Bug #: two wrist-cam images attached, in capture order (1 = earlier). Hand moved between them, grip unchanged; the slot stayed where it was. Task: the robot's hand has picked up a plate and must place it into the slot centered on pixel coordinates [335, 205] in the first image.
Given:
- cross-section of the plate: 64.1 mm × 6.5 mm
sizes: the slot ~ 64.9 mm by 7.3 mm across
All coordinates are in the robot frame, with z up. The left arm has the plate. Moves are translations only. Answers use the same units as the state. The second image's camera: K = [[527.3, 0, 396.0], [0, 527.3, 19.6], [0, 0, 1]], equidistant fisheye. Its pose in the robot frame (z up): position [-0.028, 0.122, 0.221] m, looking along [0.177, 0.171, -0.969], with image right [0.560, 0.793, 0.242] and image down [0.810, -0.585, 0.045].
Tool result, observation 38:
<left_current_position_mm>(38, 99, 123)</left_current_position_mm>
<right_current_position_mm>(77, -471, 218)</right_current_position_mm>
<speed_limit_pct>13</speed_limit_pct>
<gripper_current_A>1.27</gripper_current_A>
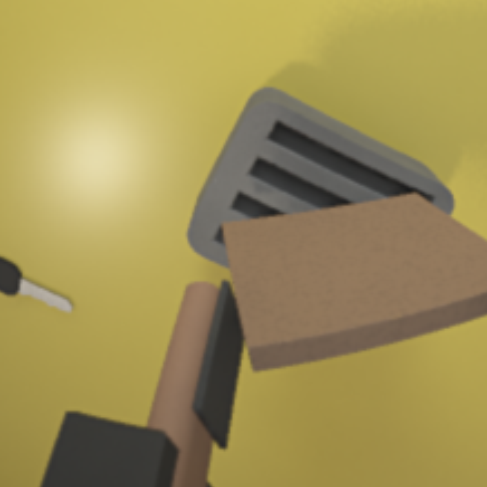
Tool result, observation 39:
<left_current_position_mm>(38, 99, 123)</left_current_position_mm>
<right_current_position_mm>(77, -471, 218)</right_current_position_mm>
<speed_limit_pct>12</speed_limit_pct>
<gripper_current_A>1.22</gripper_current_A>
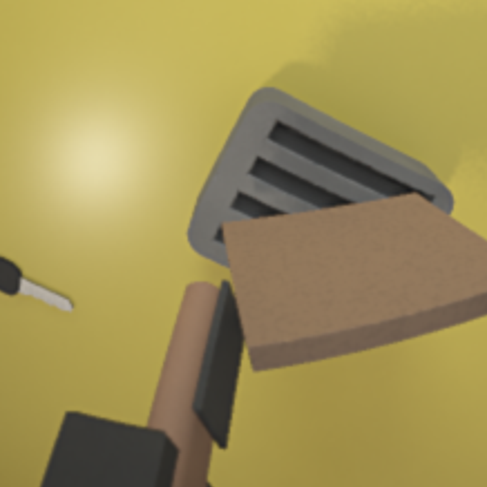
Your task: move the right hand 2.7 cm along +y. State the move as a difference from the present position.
(0, 27, 0)
